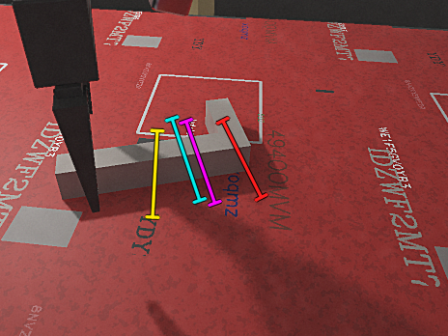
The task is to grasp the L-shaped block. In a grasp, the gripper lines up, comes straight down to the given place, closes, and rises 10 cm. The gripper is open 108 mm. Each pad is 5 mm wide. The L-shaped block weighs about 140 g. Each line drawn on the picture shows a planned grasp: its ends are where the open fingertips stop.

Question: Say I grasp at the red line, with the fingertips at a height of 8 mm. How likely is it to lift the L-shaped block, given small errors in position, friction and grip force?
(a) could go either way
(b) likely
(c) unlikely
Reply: c
